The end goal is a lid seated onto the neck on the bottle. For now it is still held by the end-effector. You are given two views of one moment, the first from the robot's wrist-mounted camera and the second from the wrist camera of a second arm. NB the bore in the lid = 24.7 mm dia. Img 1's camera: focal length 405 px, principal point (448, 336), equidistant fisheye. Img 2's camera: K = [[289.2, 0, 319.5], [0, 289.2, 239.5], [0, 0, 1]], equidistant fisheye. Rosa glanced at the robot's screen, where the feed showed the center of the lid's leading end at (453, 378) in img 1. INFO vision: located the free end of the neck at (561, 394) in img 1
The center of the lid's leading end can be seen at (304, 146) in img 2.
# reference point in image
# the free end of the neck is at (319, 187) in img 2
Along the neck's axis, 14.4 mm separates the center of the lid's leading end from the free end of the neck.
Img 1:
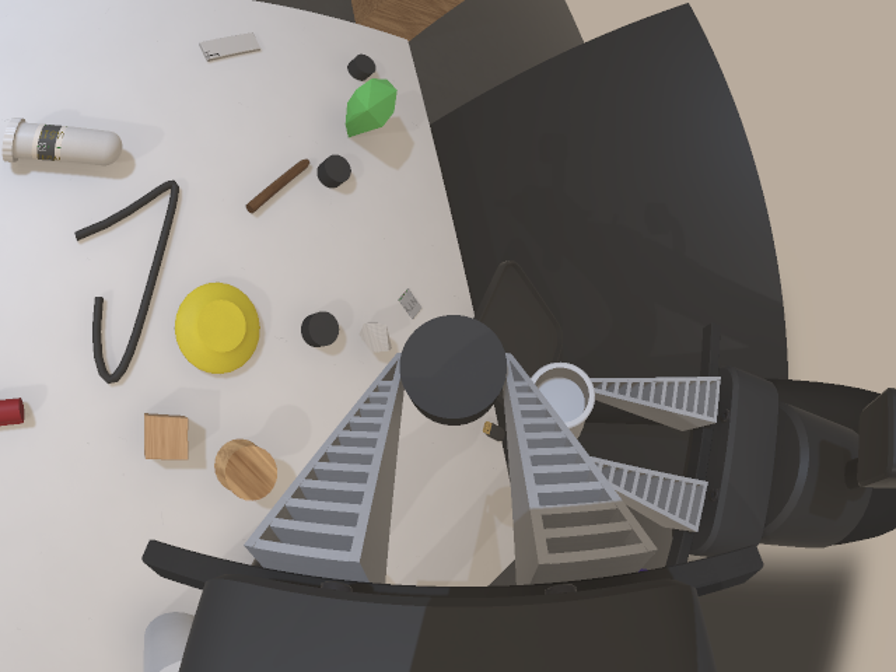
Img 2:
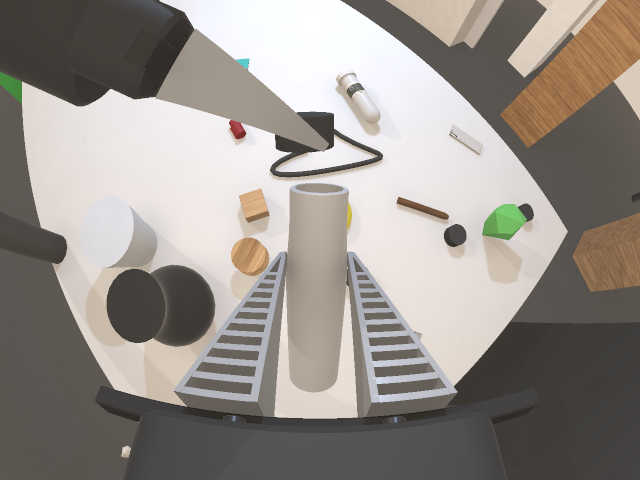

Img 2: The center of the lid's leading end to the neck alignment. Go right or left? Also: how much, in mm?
Right, 6.7 mm
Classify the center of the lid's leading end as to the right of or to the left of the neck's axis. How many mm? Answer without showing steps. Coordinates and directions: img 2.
Left, 6.7 mm
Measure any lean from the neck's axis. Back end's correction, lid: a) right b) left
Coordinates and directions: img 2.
a
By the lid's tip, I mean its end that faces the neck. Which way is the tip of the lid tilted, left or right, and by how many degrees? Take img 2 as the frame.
Right, 3 degrees
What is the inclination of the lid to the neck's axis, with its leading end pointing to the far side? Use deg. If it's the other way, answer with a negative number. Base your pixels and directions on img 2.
9
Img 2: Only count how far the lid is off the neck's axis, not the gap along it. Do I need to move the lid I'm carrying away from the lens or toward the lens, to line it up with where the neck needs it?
I need to move it toward the lens.
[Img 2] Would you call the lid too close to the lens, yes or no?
No
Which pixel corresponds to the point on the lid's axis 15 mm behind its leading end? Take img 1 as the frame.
(453, 365)
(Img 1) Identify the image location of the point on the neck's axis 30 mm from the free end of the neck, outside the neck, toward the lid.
(572, 360)
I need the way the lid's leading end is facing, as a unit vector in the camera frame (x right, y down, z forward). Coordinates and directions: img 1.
[0.02, 0.33, 0.94]
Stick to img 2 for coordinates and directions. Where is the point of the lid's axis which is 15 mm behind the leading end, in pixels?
(303, 115)
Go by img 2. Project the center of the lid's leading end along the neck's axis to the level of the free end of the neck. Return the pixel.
(304, 175)
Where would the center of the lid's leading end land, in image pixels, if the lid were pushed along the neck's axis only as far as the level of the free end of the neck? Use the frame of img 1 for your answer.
(460, 392)
